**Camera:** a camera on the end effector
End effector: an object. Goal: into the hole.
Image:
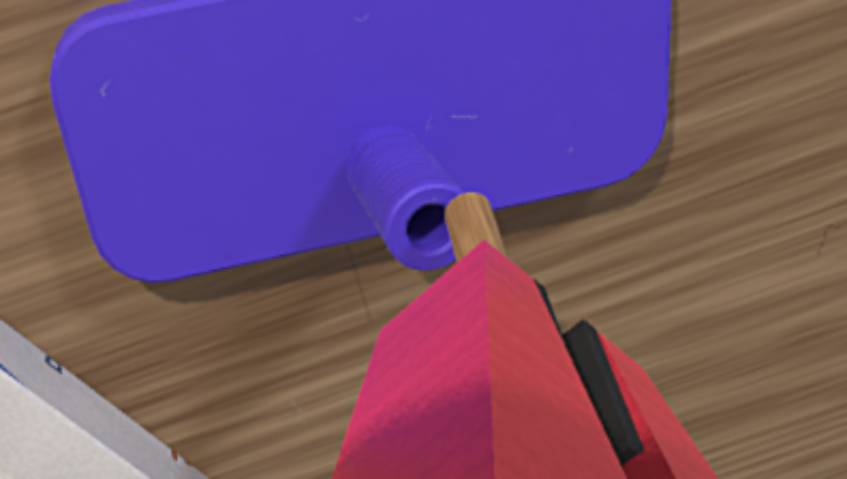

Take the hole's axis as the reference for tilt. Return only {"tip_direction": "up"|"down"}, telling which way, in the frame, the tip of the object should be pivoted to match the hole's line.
{"tip_direction": "down"}
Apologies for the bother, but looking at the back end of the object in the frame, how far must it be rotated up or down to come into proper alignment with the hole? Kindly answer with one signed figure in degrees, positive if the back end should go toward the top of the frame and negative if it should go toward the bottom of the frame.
+10.2°
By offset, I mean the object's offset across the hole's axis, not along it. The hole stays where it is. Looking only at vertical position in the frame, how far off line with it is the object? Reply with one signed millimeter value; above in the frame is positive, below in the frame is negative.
+3.2 mm
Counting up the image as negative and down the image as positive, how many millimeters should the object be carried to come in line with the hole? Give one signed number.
+3.2 mm
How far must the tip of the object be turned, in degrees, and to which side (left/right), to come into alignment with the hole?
7.5 degrees, left
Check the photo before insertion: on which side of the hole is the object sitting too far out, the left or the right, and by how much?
The right, 3.1 mm
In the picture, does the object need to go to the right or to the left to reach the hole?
It needs to go to the left.
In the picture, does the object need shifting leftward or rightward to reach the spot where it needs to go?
It needs shifting leftward.
